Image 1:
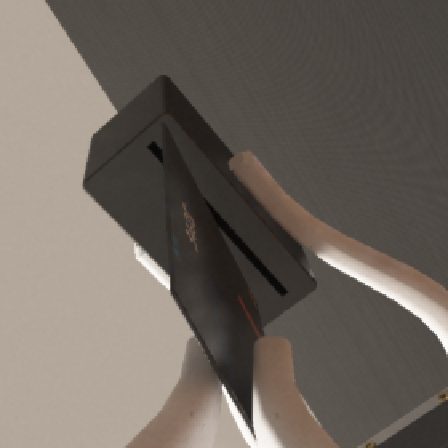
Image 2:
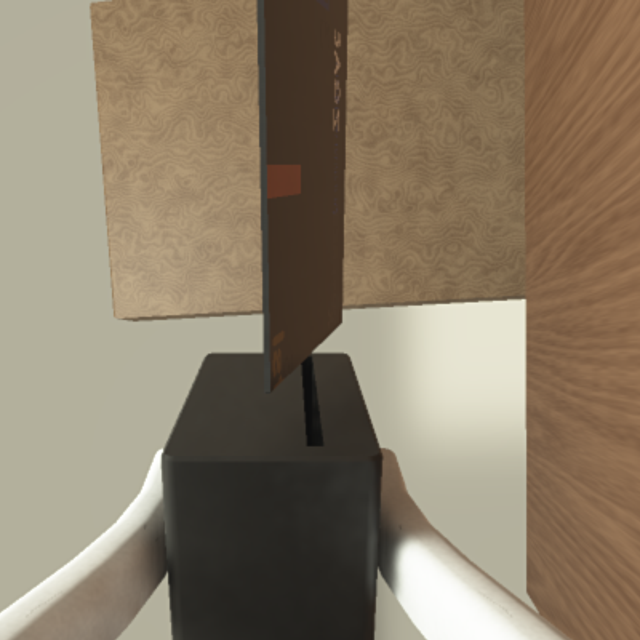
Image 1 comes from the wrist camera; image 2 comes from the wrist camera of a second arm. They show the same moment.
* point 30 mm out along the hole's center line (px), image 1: (232,274)
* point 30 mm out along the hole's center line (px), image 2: (312,203)
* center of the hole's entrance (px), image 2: (310,392)
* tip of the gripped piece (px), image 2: (310,352)
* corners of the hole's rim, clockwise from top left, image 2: (300,356), (312,356), (324,445), (306,445)
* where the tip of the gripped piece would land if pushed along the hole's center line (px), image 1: (210,210)

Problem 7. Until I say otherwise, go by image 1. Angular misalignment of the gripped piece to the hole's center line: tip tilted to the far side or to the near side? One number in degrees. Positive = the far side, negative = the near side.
0
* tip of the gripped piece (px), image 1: (212,219)
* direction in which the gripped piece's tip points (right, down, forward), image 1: [-0.12, -0.55, 0.83]
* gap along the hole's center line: 6 mm
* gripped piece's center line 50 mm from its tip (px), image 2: (311,17)

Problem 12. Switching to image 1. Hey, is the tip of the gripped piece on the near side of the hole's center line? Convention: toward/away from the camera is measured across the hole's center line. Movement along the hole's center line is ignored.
yes

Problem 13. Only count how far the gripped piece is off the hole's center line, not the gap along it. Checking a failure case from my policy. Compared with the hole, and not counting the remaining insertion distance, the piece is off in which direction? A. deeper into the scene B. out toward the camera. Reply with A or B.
B
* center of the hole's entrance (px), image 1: (222,224)
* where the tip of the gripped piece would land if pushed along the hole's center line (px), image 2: (310,385)

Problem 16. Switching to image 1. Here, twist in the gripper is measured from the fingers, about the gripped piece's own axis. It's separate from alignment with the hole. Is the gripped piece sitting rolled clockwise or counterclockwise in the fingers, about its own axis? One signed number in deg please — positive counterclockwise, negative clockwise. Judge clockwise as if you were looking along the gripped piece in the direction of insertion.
+25

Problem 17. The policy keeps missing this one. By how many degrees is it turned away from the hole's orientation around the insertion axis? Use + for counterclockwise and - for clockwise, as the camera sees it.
-14°

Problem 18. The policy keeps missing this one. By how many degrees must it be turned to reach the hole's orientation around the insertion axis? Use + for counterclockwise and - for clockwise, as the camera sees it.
14°
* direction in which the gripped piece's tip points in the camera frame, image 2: [0.01, 0.93, 0.37]

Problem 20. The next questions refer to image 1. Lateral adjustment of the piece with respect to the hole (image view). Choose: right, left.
Right

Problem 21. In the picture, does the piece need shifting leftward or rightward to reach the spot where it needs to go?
It needs shifting rightward.
